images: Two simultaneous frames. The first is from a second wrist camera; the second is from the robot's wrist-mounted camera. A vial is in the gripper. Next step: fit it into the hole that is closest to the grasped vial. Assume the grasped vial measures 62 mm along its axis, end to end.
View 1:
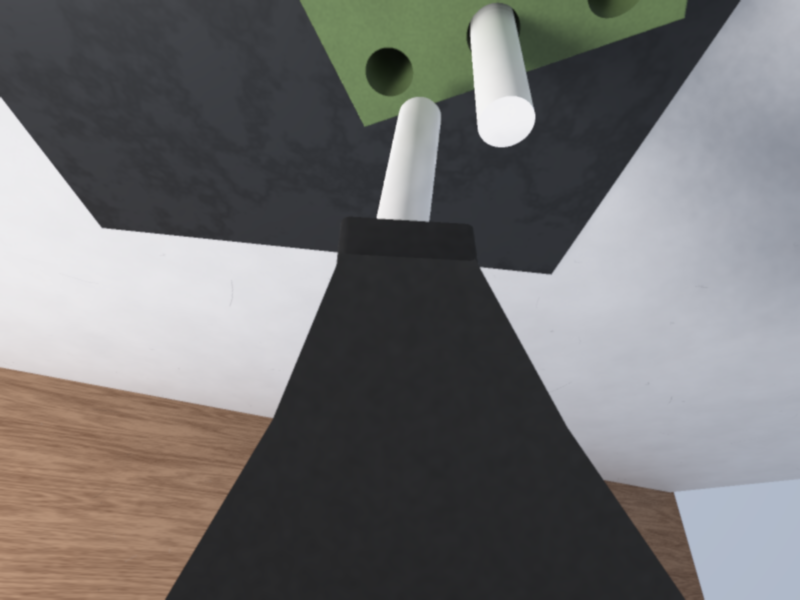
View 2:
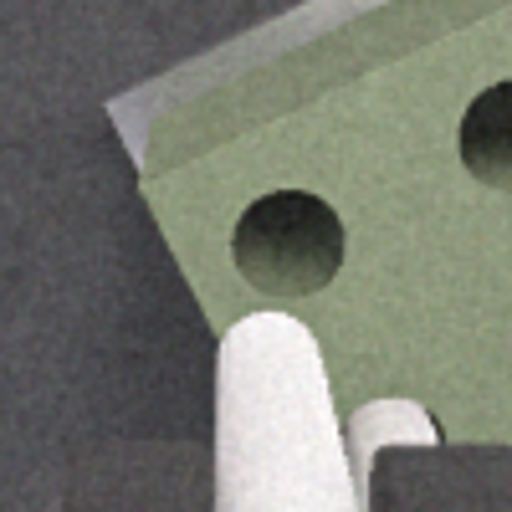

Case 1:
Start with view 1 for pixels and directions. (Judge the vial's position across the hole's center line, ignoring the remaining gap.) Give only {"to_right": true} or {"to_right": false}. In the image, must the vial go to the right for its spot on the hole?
{"to_right": false}
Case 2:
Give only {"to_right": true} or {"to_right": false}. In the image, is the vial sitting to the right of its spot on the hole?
{"to_right": true}
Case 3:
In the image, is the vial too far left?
No
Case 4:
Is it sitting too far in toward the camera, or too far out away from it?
Too far out away from it
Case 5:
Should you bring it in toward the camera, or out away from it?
In toward the camera
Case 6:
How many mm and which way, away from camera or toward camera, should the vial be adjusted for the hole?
3 mm toward the camera.
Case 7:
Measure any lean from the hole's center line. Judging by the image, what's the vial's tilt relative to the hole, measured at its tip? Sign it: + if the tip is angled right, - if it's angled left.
4°
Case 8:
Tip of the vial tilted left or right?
Right
